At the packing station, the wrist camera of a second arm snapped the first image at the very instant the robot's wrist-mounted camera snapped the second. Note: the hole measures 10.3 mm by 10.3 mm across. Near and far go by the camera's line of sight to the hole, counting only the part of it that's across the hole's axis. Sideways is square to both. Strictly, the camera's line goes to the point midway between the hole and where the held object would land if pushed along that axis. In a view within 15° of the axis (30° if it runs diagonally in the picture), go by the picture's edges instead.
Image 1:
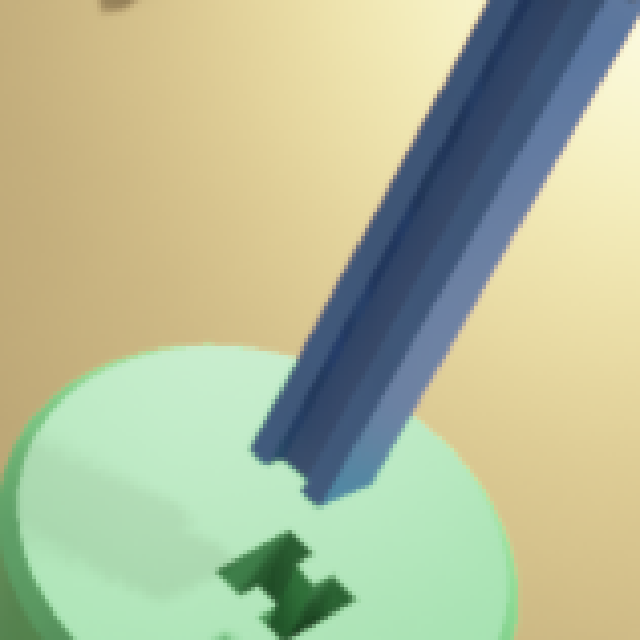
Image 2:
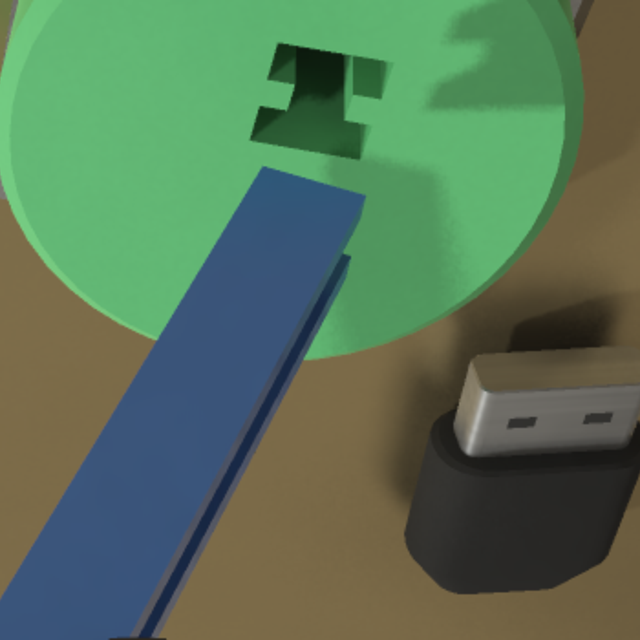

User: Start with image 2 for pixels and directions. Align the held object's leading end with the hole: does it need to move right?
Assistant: yes
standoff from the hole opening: 14 mm
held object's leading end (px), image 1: [307, 472]
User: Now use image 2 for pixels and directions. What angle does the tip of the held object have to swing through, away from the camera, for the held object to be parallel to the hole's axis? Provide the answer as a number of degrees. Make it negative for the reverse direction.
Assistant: 0
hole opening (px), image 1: [286, 585]
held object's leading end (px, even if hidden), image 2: [306, 219]
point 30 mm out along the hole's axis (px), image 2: [317, 309]
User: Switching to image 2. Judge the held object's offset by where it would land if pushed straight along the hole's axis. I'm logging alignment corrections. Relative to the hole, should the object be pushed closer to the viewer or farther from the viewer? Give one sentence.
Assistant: It should be pushed closer to the viewer.
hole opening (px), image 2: [319, 102]
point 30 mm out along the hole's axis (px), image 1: [382, 376]
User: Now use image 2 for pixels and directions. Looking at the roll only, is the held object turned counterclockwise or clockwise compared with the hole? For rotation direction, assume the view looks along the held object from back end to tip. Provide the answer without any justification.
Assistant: counterclockwise
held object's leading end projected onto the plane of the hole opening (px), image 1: [267, 563]
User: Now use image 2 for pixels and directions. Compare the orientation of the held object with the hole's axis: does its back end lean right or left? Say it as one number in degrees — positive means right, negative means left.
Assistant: -18
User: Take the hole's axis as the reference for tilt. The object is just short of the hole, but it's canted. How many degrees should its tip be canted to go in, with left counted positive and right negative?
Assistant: +18°
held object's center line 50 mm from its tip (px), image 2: [78, 625]
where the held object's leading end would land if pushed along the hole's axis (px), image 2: [308, 130]
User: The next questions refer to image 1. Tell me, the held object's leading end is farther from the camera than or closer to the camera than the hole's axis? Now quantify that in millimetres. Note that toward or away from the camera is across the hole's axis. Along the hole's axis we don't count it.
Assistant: farther, 2 mm
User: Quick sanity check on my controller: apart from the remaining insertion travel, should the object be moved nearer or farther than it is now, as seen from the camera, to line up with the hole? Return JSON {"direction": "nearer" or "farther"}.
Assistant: {"direction": "nearer"}
